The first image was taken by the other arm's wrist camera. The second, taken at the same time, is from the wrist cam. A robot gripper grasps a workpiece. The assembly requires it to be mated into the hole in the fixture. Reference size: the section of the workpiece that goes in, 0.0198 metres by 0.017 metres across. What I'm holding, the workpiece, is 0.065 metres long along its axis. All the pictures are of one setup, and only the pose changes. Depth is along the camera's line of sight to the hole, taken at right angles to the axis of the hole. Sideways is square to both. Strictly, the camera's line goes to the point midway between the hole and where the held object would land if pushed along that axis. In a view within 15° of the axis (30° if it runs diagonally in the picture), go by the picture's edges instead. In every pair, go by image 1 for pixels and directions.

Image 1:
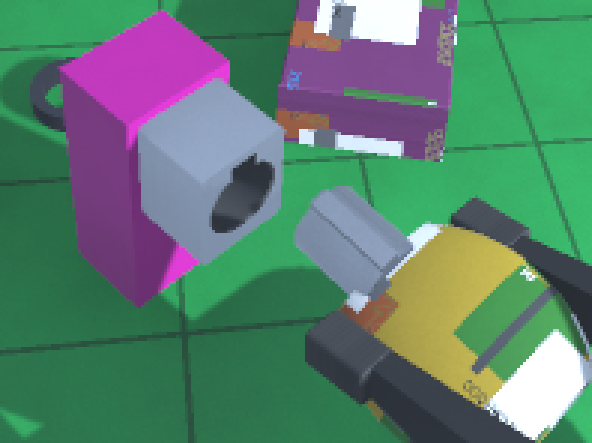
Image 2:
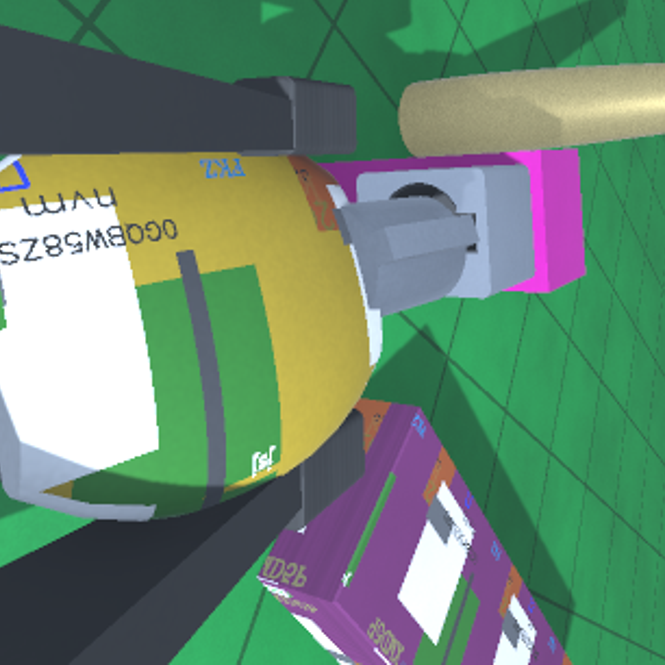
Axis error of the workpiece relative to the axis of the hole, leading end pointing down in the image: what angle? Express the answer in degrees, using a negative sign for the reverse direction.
-3.5
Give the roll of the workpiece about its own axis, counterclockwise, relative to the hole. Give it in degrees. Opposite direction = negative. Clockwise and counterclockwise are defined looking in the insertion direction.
18.0
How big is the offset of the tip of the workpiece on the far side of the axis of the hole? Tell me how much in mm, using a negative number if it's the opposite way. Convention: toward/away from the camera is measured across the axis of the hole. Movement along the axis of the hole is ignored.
-14.2
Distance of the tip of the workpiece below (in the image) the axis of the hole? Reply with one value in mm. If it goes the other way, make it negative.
-8.0
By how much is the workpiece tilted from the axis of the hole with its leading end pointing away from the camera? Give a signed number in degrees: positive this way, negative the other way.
-5.1
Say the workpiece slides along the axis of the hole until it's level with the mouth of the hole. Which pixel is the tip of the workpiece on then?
(243, 151)
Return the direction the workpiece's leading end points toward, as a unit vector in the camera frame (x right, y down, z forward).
[-0.72, -0.58, 0.39]

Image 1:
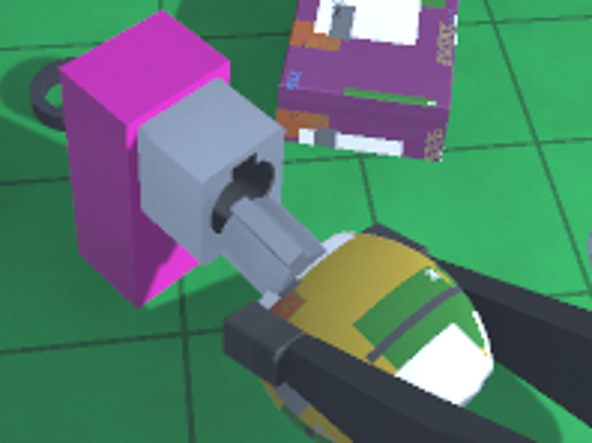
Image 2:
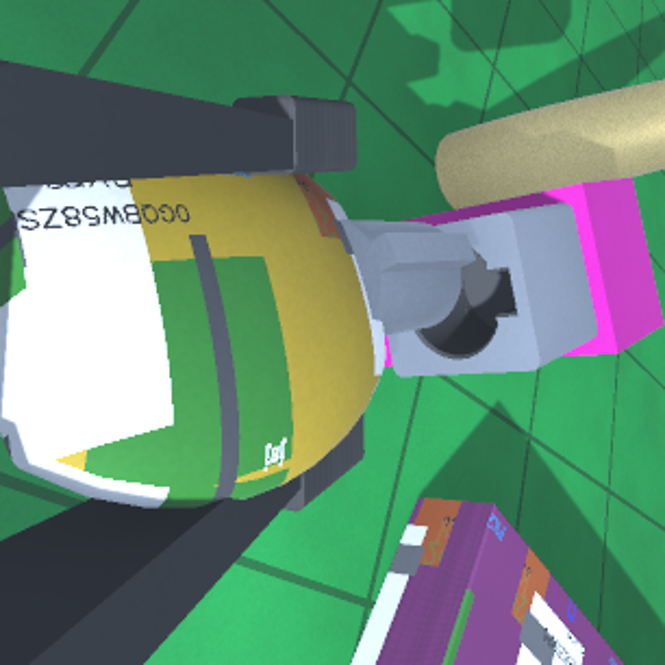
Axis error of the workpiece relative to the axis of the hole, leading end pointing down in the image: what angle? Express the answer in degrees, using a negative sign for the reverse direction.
-3.1
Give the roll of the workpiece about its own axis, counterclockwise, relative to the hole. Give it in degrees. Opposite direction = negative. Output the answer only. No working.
15.9
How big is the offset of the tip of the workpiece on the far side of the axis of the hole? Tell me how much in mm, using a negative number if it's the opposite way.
-3.1
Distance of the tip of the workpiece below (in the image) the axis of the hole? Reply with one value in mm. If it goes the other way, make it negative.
4.3
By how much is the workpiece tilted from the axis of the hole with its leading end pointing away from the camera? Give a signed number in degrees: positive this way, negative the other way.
6.4
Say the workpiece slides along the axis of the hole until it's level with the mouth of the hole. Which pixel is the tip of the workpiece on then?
(226, 208)
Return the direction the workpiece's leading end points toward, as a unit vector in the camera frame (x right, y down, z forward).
[-0.67, -0.48, 0.56]

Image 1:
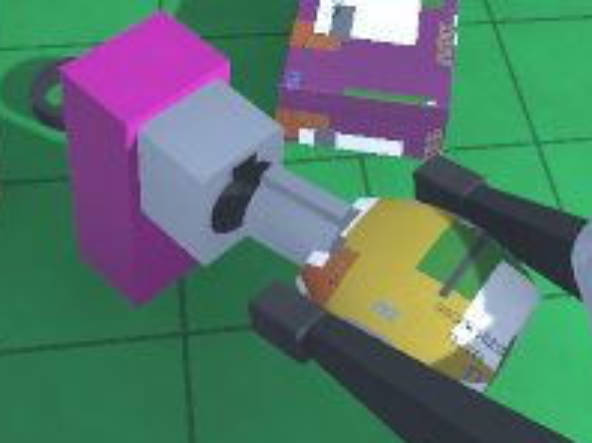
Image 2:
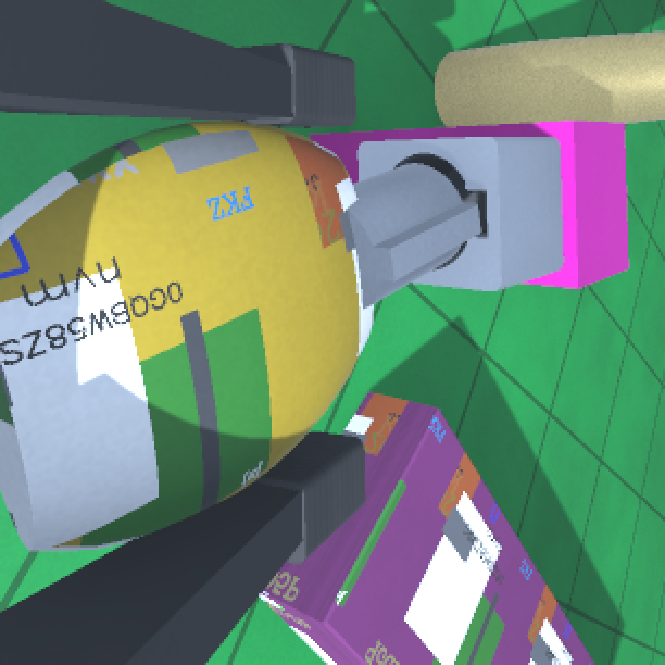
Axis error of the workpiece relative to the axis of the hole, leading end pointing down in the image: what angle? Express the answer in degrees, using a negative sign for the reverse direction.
9.4
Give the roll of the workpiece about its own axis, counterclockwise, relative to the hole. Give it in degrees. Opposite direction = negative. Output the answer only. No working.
-1.4
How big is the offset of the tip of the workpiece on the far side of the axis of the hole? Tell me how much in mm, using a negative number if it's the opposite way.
-5.2
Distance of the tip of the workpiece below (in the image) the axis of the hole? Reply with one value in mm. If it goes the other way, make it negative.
-2.4
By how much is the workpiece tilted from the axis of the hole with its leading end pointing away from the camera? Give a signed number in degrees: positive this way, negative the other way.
-7.3
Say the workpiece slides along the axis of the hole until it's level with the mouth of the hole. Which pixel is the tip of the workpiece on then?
(242, 182)
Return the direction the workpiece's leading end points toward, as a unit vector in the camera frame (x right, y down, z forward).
[-0.86, -0.41, 0.31]

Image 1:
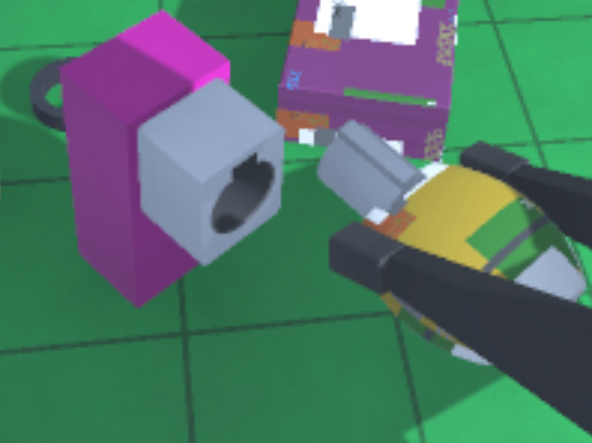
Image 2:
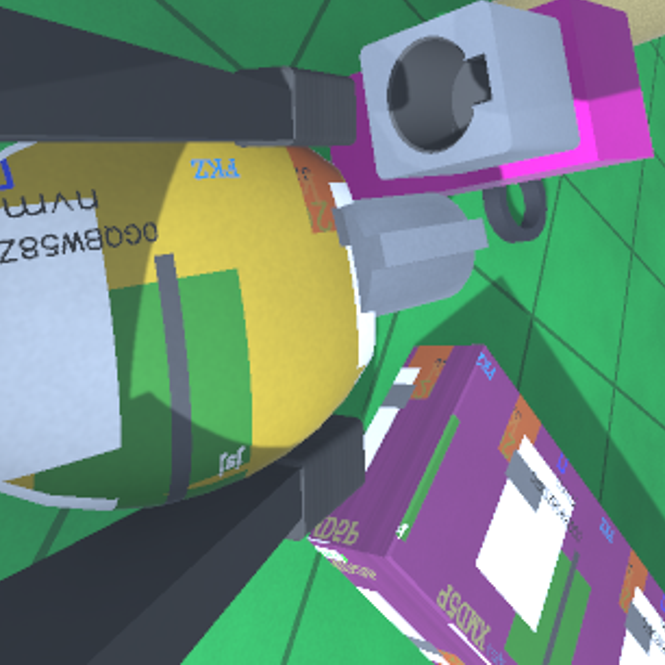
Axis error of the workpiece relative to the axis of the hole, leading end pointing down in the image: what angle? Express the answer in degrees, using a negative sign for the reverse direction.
-2.3
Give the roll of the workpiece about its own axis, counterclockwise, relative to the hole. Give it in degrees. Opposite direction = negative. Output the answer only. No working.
4.5
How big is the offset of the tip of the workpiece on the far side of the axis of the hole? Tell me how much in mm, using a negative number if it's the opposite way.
11.8
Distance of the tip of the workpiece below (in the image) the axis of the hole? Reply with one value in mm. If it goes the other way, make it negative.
-22.9
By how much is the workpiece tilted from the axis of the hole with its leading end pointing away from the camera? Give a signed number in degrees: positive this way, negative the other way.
-3.1
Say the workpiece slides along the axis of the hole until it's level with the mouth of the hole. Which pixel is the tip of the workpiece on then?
(321, 135)
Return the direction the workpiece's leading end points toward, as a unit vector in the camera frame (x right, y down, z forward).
[-0.73, -0.55, 0.42]
